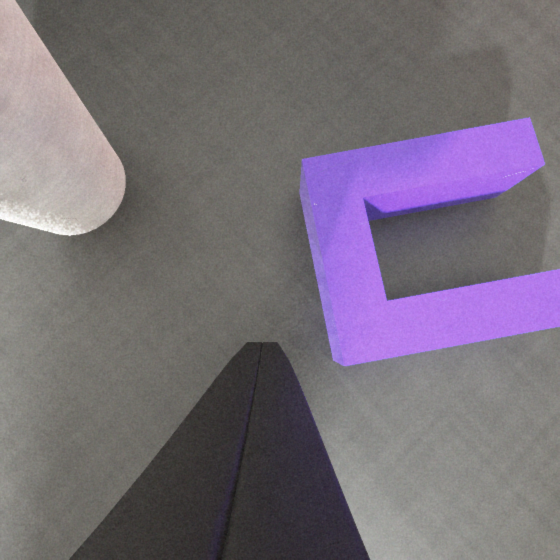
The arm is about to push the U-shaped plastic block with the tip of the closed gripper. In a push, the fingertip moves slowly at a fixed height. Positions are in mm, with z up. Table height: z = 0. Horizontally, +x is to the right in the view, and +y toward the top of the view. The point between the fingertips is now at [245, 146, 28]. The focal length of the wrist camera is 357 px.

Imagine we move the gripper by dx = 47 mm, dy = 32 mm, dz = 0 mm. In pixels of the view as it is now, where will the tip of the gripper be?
[383, 264]

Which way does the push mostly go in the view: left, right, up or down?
right

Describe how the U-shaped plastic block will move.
It slides along with almost no turn.
